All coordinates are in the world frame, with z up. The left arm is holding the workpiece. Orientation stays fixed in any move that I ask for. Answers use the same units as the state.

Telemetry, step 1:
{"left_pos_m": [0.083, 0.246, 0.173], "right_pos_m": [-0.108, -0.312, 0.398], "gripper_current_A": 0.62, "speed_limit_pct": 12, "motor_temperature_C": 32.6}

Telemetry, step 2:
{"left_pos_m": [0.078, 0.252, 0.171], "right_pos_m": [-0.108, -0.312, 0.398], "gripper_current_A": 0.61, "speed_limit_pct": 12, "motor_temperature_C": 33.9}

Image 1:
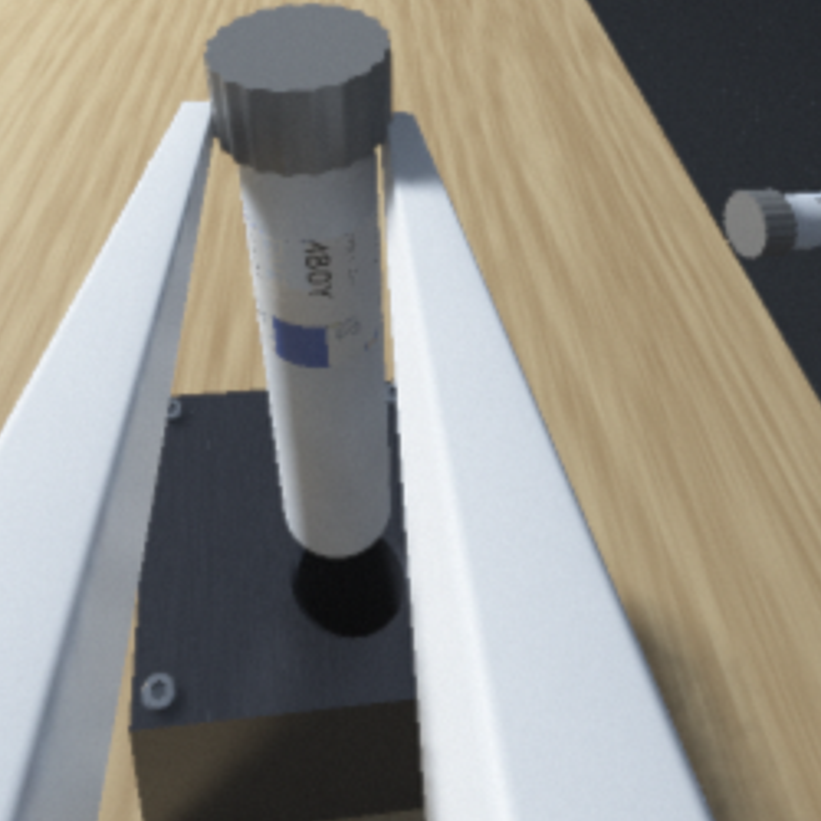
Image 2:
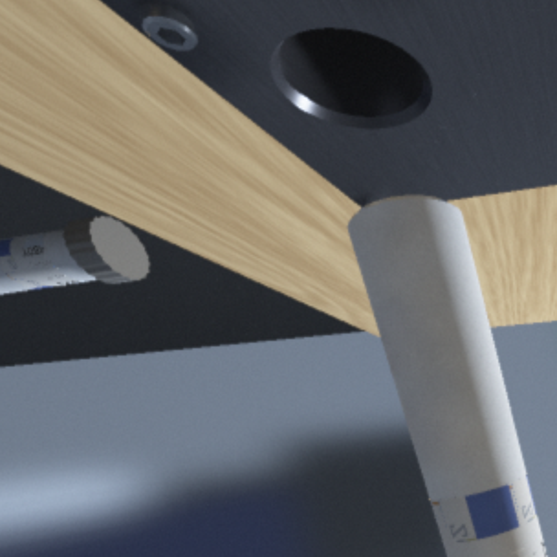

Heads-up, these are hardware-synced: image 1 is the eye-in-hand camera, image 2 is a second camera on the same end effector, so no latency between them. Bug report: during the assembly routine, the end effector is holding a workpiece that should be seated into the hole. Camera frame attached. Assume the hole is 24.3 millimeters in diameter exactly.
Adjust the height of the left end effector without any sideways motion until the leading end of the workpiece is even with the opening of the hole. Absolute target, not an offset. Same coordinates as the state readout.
[0.078, 0.252, 0.150]
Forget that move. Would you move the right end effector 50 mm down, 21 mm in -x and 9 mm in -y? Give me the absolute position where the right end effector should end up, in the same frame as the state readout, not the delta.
[-0.129, -0.321, 0.348]
